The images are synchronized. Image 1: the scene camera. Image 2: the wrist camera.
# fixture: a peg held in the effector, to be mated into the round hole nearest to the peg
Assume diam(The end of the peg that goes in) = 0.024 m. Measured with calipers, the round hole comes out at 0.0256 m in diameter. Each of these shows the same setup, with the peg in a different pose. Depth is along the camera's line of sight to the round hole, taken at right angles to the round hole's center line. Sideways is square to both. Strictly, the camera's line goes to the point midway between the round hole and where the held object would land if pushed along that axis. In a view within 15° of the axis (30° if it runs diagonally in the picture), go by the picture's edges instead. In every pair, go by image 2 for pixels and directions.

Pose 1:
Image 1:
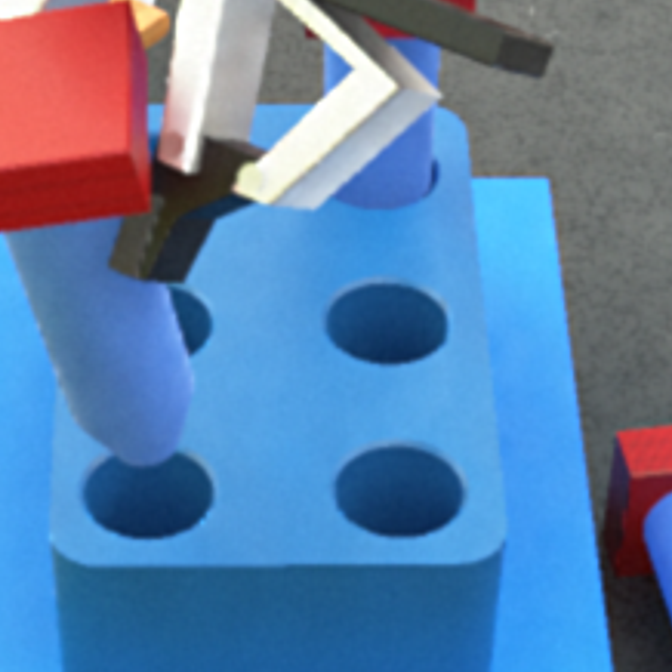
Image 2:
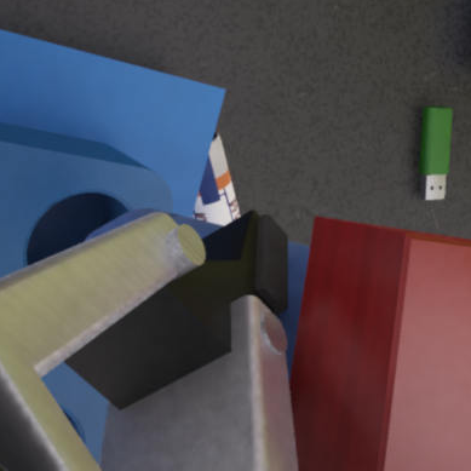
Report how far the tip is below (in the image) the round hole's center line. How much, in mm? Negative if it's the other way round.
-2.6
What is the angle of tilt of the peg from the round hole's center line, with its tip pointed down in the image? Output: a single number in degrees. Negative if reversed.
+5

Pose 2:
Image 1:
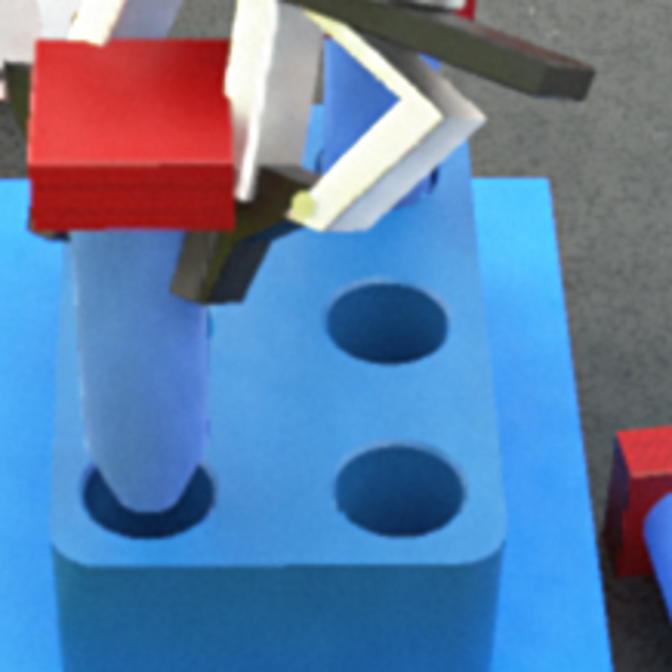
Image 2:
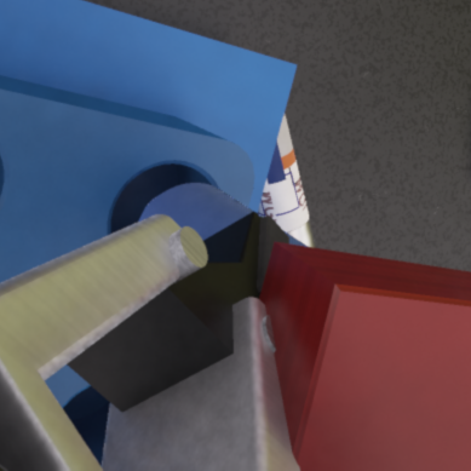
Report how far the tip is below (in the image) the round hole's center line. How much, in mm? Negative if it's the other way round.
0.0
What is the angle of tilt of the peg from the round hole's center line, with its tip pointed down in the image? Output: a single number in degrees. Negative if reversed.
0

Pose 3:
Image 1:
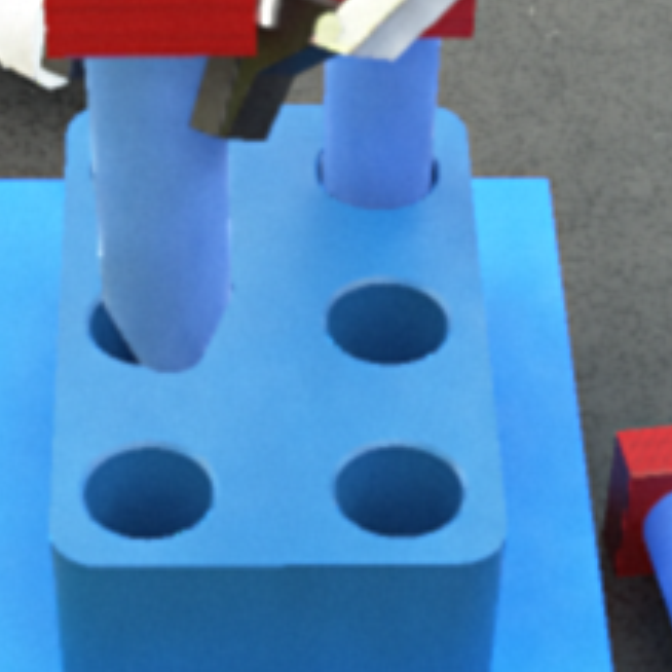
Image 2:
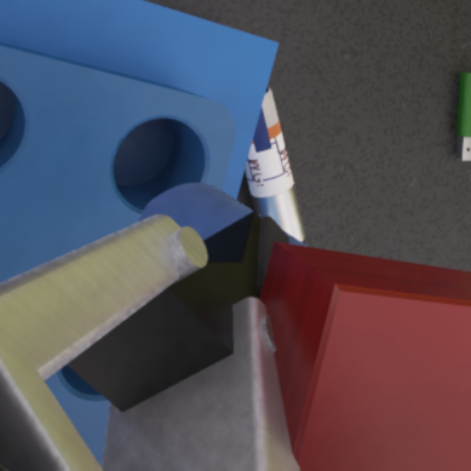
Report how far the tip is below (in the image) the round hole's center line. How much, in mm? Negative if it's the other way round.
+6.0
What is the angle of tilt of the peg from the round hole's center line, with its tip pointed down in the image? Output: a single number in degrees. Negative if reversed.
0

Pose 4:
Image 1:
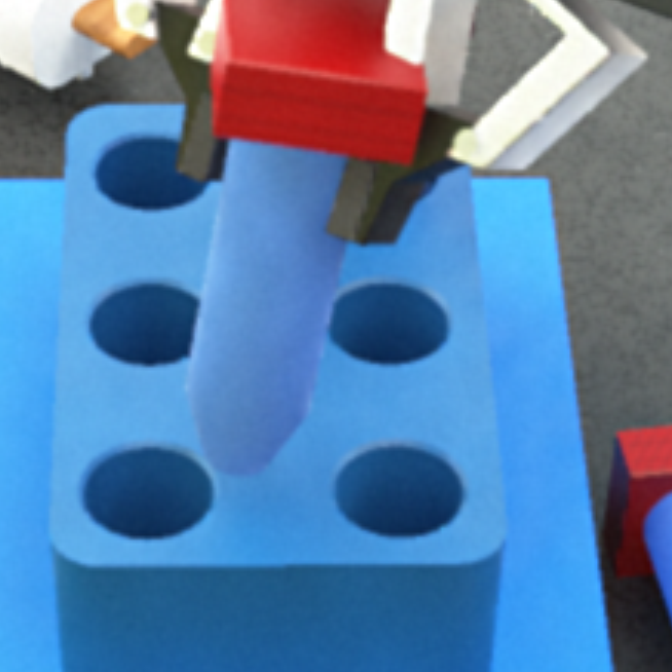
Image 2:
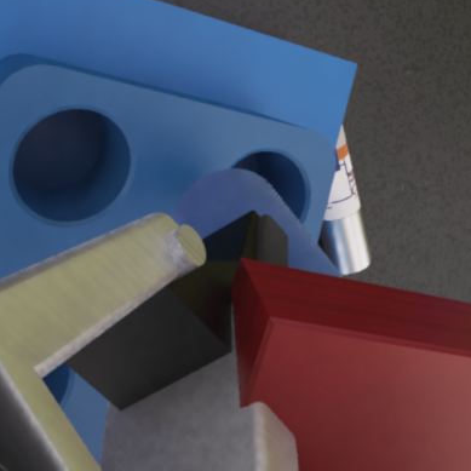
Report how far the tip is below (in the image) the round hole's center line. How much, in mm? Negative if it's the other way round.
-4.7
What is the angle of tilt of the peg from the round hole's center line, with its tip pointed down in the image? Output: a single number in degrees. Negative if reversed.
-4

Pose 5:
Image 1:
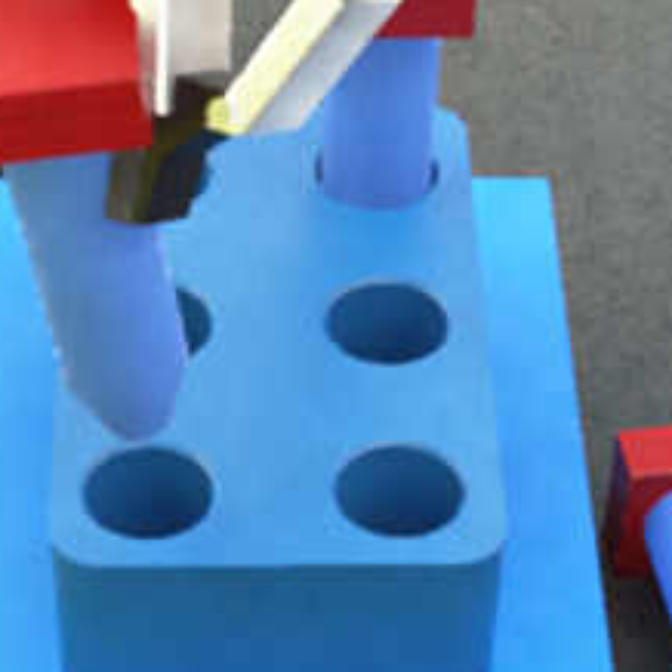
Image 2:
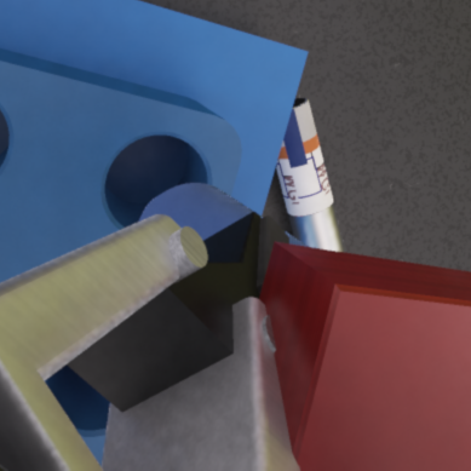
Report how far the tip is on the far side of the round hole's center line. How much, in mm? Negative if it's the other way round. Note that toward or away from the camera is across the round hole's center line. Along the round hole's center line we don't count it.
+3.7
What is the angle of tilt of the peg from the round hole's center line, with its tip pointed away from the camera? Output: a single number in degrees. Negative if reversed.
-4
